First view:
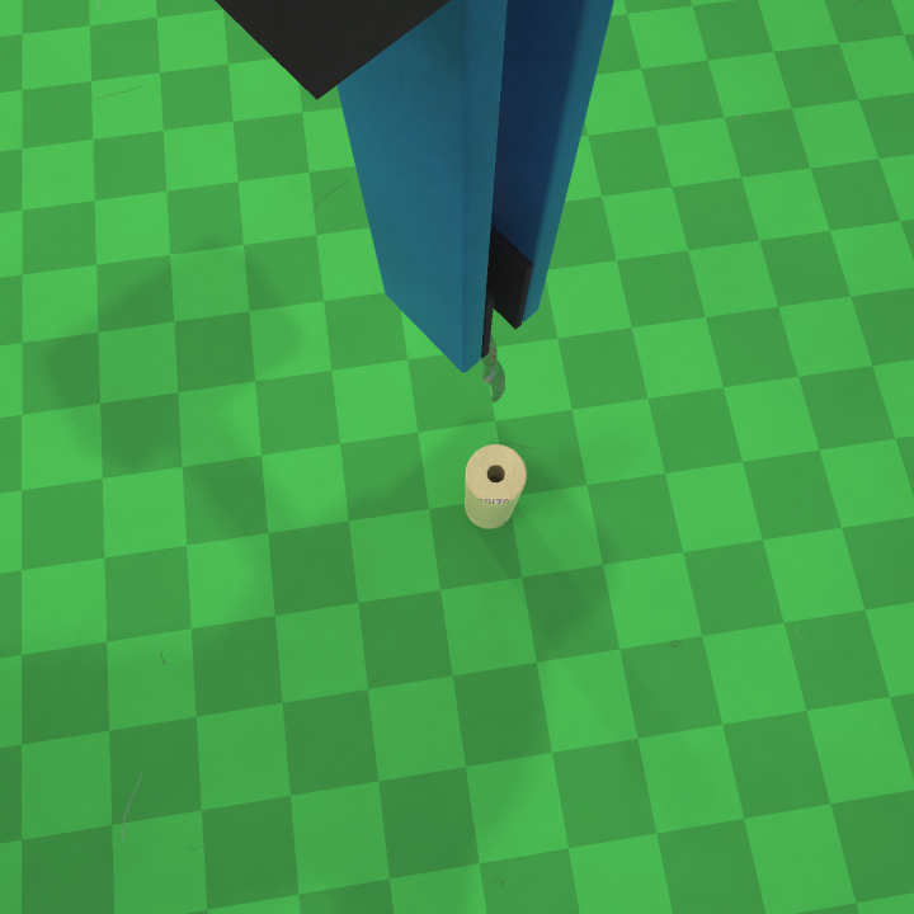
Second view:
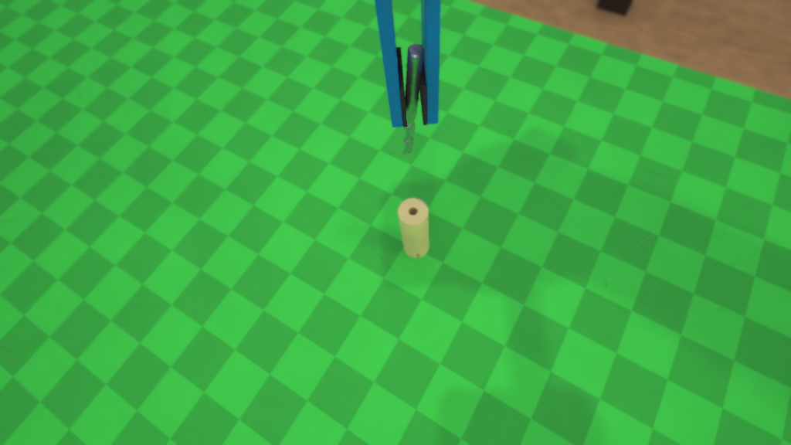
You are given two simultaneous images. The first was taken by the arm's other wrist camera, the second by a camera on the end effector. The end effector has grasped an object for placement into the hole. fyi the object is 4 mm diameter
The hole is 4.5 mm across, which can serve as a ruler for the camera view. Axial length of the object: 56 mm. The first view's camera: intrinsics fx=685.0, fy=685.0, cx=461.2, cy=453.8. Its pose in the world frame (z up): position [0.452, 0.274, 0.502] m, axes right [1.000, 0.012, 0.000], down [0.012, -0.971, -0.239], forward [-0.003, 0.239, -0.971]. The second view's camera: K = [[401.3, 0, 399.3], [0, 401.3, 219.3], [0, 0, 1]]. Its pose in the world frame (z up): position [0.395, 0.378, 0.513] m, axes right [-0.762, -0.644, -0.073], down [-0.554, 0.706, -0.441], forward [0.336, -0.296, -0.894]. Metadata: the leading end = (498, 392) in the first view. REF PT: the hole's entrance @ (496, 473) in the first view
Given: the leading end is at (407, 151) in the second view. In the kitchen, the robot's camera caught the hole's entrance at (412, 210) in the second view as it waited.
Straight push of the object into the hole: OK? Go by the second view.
No. Swing the object's back end 4.6° left and 10.5° away from the camera, pivoting on its leading end. Shift the object 3.4 mm away from the camera. Then push it straight in.
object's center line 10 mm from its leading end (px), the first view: (490, 368)
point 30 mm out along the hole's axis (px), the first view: (503, 443)
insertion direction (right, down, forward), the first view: [0.00, 0.24, 0.97]
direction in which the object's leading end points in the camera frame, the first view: [0.18, 0.31, 0.93]
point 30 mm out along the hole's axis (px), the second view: (409, 179)
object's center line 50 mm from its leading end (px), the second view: (414, 66)
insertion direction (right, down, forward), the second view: [0.07, 0.44, 0.89]
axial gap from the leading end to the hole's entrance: 55.0 mm
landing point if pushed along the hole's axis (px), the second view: (413, 216)
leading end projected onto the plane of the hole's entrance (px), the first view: (487, 463)
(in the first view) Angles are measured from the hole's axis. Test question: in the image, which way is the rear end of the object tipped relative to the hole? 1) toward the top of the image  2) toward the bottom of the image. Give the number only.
1
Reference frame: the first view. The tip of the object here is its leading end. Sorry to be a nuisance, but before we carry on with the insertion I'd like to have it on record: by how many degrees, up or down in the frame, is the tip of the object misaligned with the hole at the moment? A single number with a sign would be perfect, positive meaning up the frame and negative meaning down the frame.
-4.4°
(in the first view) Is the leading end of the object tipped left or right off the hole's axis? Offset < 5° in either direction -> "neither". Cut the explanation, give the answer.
right
